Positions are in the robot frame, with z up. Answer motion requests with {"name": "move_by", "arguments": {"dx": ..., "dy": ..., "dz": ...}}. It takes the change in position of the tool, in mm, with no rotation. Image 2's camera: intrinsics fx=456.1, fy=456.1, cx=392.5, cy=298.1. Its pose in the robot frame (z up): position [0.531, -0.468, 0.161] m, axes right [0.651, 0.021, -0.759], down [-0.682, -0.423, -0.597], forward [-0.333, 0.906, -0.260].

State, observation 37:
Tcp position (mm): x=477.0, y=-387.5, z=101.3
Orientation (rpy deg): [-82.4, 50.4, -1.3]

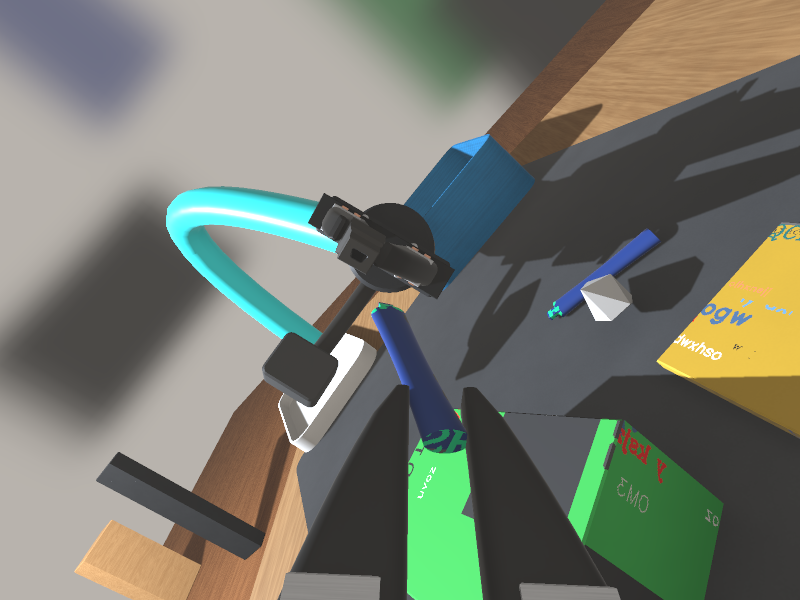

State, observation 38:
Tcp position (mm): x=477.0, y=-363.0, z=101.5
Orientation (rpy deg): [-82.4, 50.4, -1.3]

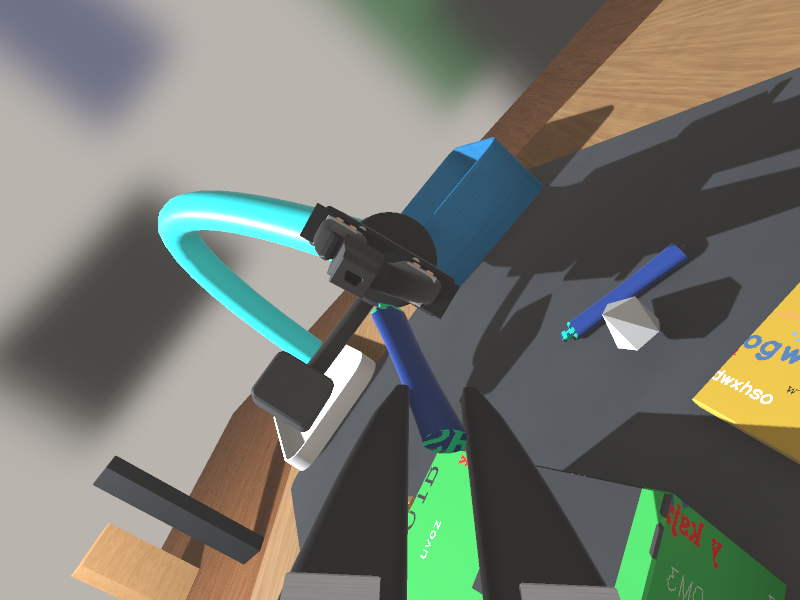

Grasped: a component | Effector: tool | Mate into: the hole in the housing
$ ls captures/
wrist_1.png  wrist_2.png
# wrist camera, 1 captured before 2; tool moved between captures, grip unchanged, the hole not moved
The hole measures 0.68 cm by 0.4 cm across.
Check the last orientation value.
[-82.4, 50.4, -1.3]
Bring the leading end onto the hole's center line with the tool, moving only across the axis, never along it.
{"name": "move_by", "arguments": {"dx": 0.6, "dy": -0.2, "dz": 16.1}}
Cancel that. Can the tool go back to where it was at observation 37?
{"name": "move_by", "arguments": {"dx": 0.0, "dy": -24.5, "dz": -0.2}}
